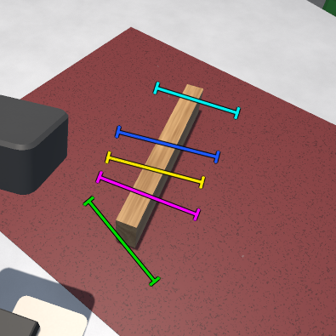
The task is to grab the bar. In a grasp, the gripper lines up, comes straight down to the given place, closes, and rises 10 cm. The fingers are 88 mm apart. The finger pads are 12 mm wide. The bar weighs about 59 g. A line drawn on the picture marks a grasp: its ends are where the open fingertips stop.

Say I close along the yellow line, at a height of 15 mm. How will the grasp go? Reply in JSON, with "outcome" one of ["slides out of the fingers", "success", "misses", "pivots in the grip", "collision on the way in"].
{"outcome": "success"}
